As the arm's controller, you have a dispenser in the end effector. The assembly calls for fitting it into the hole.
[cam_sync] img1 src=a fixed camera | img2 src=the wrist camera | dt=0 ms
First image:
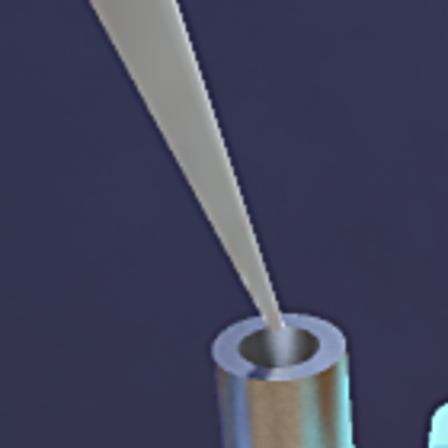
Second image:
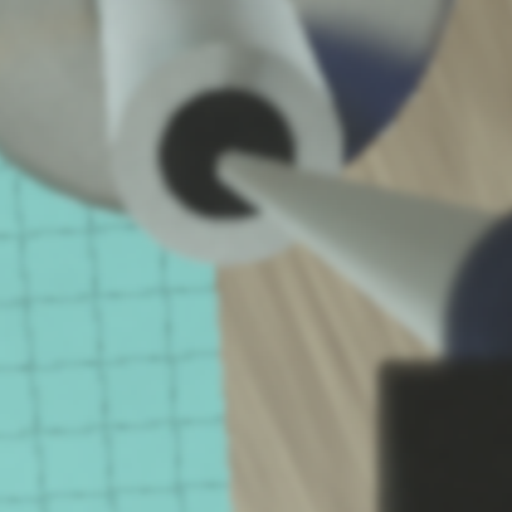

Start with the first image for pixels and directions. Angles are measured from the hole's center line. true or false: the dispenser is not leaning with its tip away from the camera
false
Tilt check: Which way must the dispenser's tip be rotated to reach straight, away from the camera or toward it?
The tip must be rotated 5° toward the camera.
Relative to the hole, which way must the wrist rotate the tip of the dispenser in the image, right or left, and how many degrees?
Left, 16 degrees
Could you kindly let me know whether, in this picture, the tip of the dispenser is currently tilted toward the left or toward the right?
The tip is tilted toward the right.
